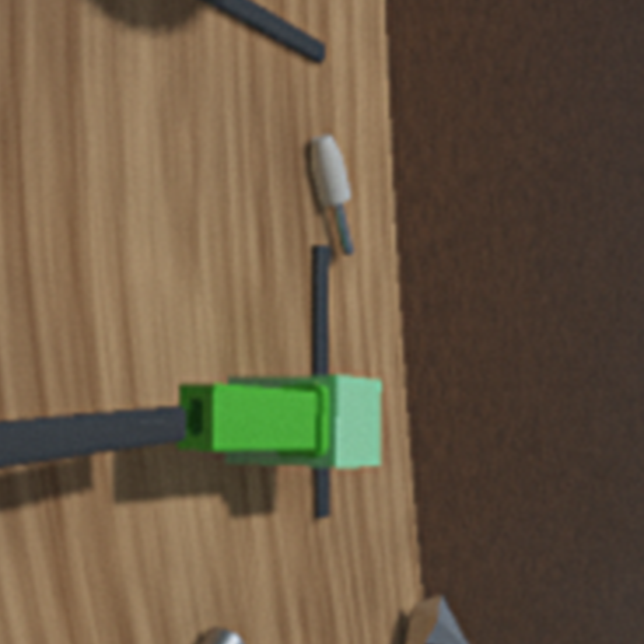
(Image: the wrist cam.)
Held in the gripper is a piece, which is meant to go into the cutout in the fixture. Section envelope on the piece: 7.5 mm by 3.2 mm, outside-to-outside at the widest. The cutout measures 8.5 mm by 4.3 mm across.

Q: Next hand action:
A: Tilt the piece's tail end 4° up in the image and 6° away from the camera, pivoting on its tip. Move the piece 1.4 mm up in the image. Then slide it straight in.
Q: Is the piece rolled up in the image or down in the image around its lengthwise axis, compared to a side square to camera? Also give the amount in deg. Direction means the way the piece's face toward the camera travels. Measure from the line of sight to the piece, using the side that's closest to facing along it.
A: Unclear from this view: somewhere between 6° up and 24° down. A closer look or another angle would help.
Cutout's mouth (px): [195, 416]
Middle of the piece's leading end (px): [178, 423]
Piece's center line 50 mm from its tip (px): [14, 442]
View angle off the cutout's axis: 38°
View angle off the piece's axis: 33°
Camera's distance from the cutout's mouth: 20.4 cm
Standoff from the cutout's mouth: 5.8 mm
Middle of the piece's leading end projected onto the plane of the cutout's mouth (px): [195, 423]
